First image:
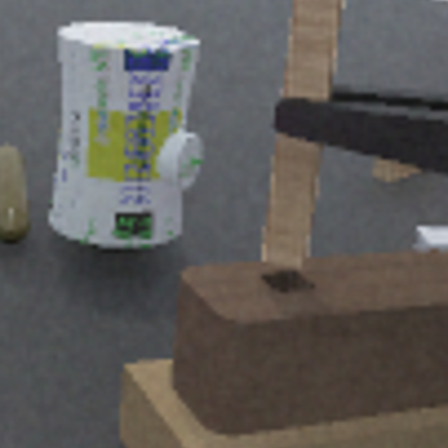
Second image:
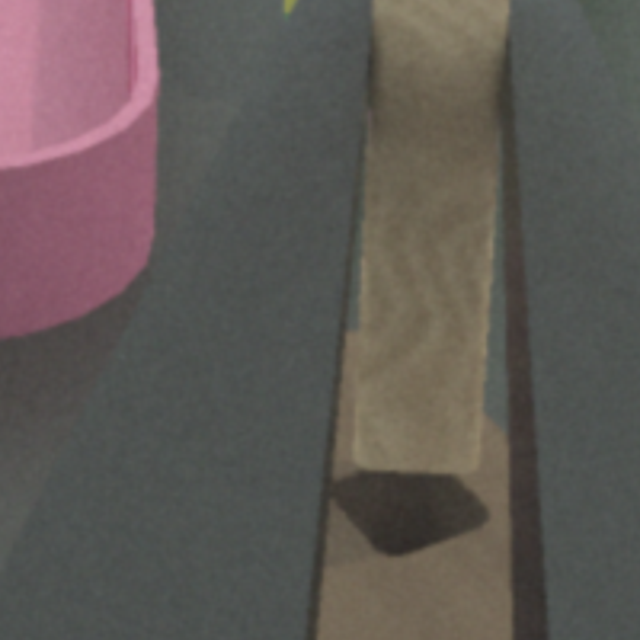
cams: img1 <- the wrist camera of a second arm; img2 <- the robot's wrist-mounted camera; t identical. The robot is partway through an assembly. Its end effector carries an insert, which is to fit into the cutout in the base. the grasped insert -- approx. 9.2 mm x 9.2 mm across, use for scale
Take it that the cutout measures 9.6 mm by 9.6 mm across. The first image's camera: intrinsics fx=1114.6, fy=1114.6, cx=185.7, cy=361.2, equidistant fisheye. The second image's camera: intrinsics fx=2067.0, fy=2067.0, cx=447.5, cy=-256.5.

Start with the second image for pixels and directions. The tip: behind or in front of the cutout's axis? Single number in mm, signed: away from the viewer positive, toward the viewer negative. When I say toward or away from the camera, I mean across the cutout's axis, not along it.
1
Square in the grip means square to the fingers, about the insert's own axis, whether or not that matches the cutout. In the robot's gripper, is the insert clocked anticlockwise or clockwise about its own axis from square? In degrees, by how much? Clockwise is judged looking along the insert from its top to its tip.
0.0°
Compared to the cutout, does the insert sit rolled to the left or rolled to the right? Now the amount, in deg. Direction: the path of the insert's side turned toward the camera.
33.0° left
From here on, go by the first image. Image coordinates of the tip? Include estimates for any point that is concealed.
(284, 256)
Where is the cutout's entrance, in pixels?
(287, 281)
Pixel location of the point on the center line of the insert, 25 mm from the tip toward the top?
(300, 142)
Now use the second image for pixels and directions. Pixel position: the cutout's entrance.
(408, 502)
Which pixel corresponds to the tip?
(417, 432)
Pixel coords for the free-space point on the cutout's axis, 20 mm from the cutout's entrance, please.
(425, 268)
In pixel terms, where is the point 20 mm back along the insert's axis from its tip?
(430, 196)
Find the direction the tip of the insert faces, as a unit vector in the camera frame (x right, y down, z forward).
[-0.05, 0.95, 0.30]
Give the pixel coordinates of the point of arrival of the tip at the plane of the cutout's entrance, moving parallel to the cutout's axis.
(412, 491)
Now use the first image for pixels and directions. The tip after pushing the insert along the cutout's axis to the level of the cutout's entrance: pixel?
(281, 279)
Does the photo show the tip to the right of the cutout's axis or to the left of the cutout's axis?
left
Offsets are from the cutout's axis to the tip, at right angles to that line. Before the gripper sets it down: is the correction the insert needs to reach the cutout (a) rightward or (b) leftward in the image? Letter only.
a
